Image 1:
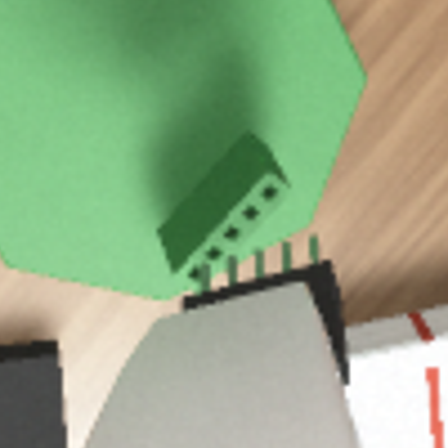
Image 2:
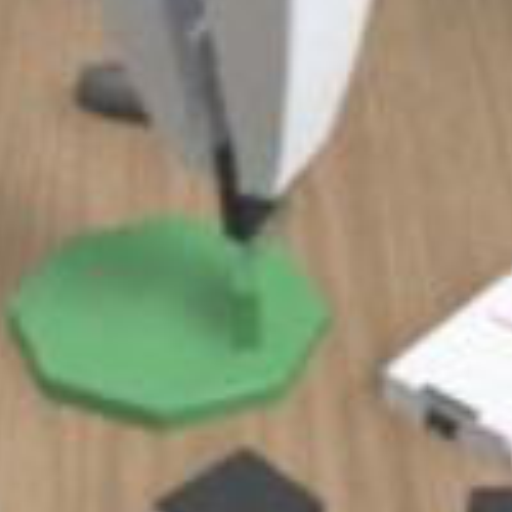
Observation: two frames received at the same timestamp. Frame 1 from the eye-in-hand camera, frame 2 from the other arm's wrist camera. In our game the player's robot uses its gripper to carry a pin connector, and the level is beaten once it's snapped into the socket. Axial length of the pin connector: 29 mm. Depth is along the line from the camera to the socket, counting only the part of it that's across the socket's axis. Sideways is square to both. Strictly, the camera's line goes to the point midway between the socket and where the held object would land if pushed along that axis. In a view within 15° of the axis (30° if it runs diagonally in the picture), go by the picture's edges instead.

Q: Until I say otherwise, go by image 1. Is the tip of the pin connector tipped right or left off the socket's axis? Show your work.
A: Tip at [259, 252]
10 mm back along its center line: [261, 295]
If it were straight, that would be at [276, 289]
The difference has a component of 16.9 px left
At about 8.37 px/mm, that's 16.9 / 8.37 = 2.0 mm
Its back end leans asin(2.0 / 10) = 12° that way, so its tip points right
Answer: right

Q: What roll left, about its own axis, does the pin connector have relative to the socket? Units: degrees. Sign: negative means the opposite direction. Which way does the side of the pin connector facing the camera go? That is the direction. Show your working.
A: Across its tip, its midline runs from [201, 266] to [317, 236]
Matched to the socket, that would run from [218, 289] to [301, 213]
So it's rolled about 31° right
Answer: -31

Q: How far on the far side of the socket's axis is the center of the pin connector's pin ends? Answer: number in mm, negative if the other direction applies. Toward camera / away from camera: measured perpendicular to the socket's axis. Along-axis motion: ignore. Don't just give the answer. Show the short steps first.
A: Image 1: tip at [259, 252], socket at [232, 233]
Image 2: tip at [267, 245], socket at [249, 259]
Let g be the gap along the axis, d the offset away from image 1's camera, and s the offset to the right in image 1
s ≈ 2.1 mm
In image 1 it looks 3.4 mm out along the axis: 0.48 g + 0.88 d - 0.01 s = 3.4
In image 2 it looks 2.5 mm out along the axis: 0.81 g - 0.26 d + 0.53 s = 2.5
Solving: g = 2.5 mm, d = 2.5 mm
Answer: 2.5

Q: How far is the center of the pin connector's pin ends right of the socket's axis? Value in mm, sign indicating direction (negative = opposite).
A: 2.1
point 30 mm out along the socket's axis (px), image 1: [286, 353]
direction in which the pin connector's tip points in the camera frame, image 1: [-0.01, -0.52, 0.85]
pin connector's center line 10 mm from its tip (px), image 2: [263, 203]
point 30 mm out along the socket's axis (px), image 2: [251, 110]
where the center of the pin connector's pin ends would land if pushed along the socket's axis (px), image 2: [267, 257]
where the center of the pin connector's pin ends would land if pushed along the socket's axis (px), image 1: [255, 242]

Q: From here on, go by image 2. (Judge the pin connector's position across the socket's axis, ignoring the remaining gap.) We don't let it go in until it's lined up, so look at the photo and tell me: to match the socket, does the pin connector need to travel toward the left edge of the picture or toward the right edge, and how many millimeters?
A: Toward the left edge, 3.2 mm

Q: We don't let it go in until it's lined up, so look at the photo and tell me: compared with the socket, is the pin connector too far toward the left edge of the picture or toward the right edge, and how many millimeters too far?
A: Toward the right edge, 3.2 mm
